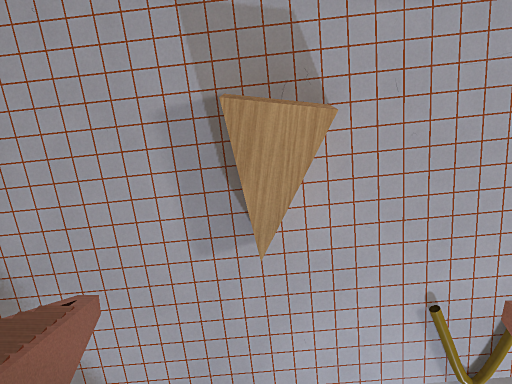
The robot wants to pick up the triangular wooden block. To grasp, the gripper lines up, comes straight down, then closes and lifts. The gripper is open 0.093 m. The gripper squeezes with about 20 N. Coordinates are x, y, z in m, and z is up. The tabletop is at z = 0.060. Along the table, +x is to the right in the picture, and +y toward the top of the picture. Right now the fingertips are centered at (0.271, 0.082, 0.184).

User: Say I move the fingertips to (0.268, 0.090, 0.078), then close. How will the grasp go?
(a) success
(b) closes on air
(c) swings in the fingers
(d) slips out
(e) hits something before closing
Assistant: a

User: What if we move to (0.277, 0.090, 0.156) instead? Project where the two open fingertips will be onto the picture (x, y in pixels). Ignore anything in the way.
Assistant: (154, 227) and (476, 231)
